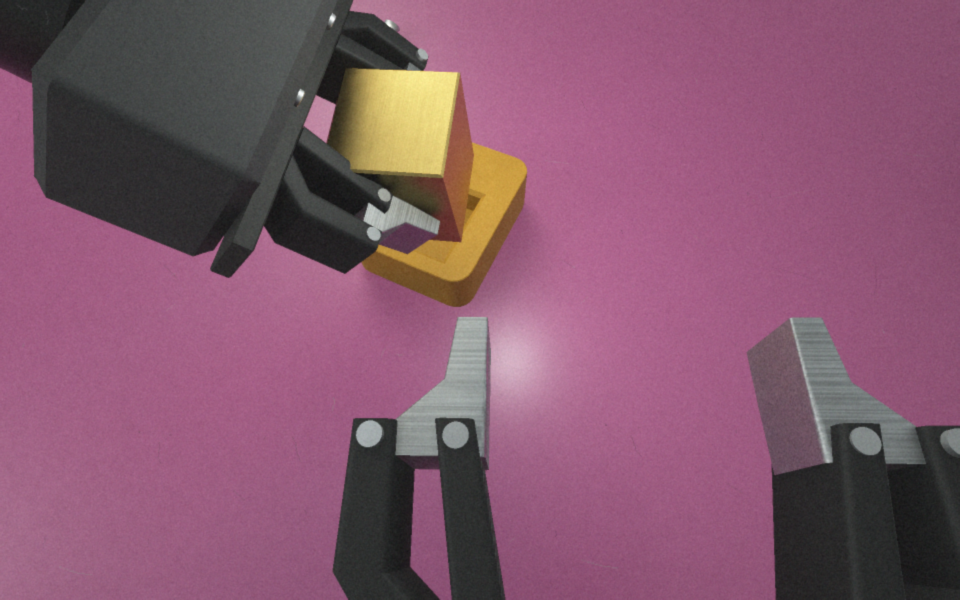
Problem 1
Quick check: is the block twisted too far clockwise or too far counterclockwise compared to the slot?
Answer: counterclockwise

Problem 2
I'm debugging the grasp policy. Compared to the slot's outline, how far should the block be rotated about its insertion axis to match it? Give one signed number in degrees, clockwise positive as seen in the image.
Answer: 18.2°

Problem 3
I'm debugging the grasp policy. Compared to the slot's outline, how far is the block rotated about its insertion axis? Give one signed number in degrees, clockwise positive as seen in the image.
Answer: -18.2°

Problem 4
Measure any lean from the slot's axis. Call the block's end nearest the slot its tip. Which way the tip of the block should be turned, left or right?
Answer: It should be turned to the left.

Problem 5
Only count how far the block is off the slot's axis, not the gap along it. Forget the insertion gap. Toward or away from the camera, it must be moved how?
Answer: Away from the camera

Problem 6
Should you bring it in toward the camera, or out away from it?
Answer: Out away from it

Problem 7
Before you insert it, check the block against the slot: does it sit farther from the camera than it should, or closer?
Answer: Closer

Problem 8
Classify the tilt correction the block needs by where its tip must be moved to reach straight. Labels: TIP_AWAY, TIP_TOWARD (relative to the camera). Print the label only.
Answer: TIP_TOWARD

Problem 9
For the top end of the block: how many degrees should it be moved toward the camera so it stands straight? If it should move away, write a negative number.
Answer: -8.4°
